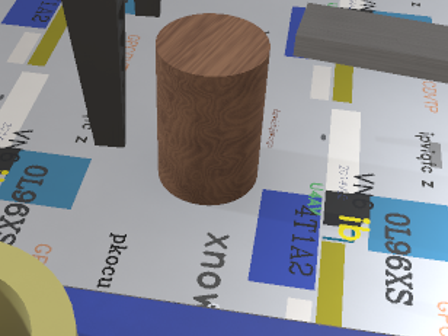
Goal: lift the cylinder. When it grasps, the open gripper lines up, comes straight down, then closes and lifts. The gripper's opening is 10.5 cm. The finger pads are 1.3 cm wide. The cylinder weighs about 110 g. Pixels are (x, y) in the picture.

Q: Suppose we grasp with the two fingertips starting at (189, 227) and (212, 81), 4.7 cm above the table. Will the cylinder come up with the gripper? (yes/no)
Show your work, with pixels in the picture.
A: Way in: a finger hits the cylinder at (228, 26).
Answer: no
